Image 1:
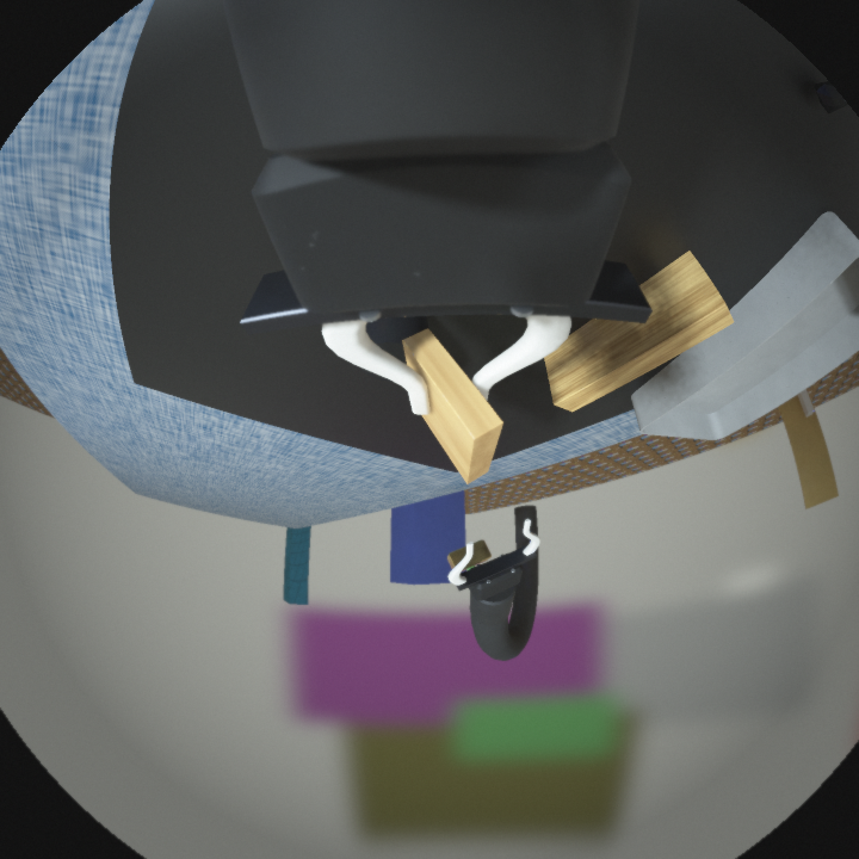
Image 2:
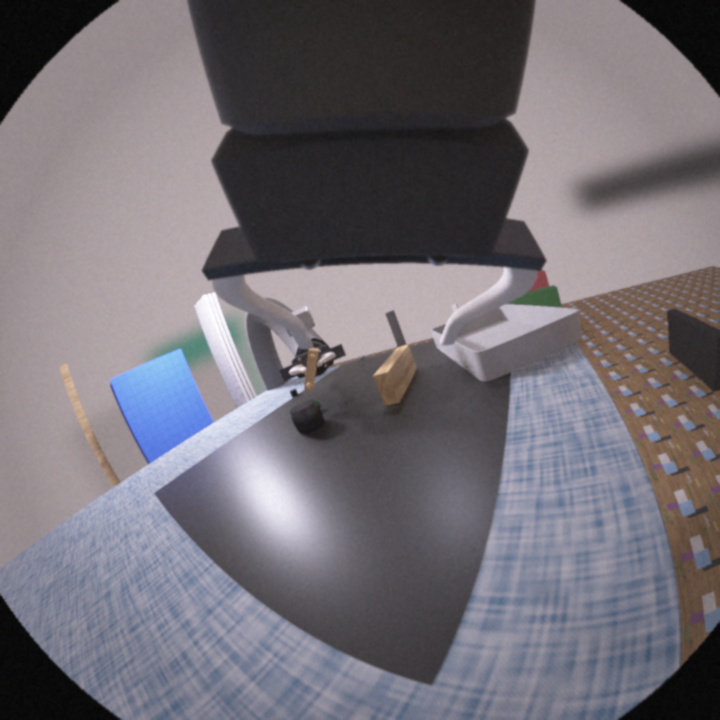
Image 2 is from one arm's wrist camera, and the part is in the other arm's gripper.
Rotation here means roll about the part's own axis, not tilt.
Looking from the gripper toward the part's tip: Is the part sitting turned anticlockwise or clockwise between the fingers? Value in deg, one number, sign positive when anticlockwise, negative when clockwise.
+30
